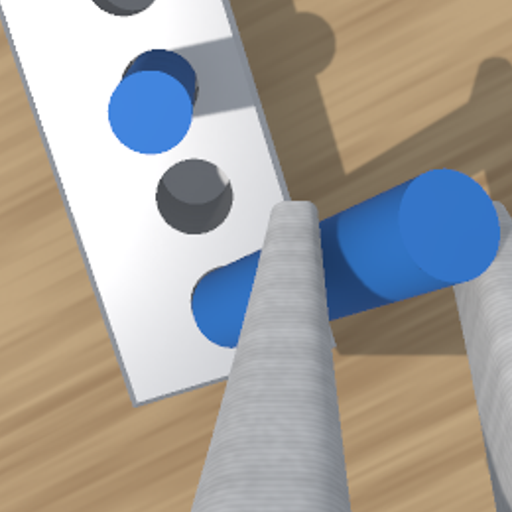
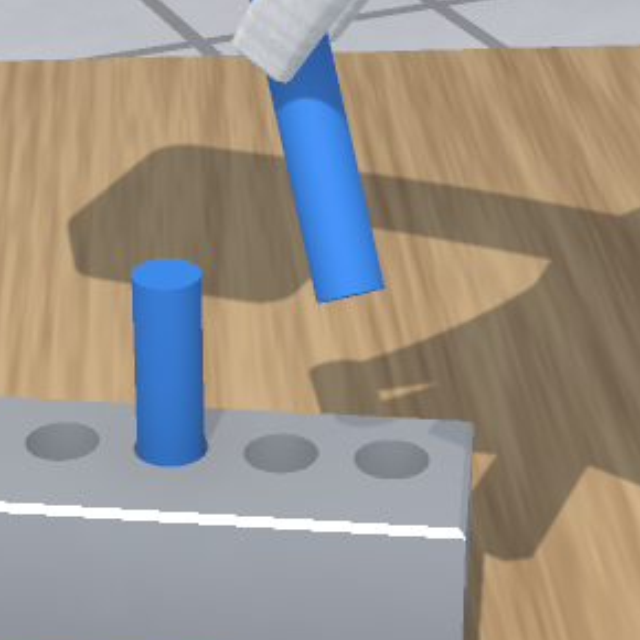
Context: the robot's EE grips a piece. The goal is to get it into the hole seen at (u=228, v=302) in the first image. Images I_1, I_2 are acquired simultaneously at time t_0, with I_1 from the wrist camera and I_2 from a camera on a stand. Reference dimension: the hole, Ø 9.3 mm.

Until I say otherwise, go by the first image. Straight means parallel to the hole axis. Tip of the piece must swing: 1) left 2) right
2

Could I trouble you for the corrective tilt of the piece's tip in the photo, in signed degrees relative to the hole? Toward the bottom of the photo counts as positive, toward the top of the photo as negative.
-22.8°

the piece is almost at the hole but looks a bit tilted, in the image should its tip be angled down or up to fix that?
its tip should be angled up.

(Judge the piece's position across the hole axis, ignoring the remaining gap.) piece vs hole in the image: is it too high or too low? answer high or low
high

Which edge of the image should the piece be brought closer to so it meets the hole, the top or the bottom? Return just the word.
bottom

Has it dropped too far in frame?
No
